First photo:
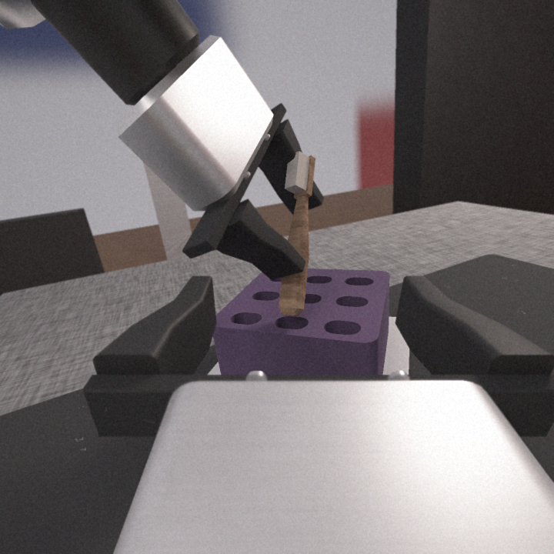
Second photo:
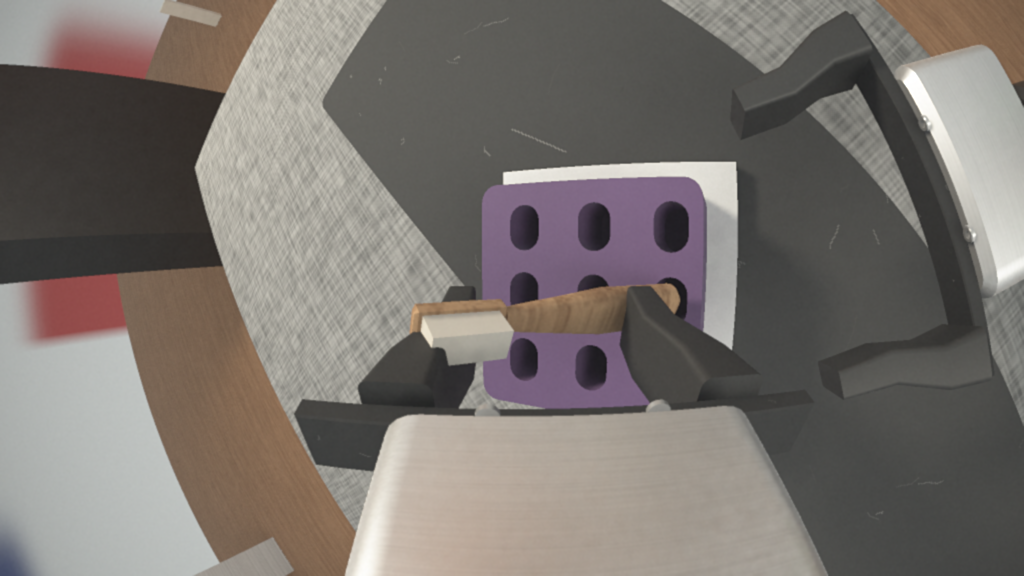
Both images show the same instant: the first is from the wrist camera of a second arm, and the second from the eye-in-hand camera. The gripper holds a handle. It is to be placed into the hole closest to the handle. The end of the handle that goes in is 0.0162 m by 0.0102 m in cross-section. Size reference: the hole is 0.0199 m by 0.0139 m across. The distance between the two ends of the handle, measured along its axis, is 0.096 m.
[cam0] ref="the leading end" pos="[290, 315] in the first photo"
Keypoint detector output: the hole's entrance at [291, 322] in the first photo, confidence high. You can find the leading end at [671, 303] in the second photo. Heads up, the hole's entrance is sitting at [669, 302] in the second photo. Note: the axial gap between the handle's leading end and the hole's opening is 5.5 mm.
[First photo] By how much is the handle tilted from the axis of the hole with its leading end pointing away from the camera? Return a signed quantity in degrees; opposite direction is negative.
-32
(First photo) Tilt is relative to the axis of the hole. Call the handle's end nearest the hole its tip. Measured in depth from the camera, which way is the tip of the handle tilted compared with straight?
Toward the camera
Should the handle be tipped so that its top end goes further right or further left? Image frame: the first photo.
left
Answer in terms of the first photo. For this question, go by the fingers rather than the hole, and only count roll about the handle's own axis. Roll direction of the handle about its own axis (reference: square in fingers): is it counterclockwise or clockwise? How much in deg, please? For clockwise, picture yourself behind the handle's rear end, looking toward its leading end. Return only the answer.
clockwise, 27 degrees
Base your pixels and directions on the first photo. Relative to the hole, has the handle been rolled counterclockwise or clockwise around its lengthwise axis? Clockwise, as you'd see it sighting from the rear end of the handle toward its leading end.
clockwise
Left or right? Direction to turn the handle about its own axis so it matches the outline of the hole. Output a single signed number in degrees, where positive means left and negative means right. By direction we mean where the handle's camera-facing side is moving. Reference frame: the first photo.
-27
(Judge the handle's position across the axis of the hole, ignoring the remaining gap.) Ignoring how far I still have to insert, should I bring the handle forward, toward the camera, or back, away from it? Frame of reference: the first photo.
I should bring it back.
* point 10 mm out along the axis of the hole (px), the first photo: [289, 307]
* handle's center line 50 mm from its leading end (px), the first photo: [299, 230]
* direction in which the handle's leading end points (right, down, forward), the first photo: [-0.11, 0.98, -0.16]
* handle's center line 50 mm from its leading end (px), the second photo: [563, 314]
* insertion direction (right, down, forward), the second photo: [0.47, -0.08, 0.88]
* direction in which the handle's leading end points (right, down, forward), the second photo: [0.88, -0.04, 0.47]
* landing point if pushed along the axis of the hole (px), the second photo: [673, 302]
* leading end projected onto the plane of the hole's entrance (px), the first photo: [291, 323]
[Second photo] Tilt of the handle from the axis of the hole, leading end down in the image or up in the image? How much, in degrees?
0 degrees
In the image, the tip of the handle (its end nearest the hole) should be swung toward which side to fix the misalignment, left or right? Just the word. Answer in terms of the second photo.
left
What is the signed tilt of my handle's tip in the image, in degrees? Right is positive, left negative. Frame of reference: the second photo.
34°
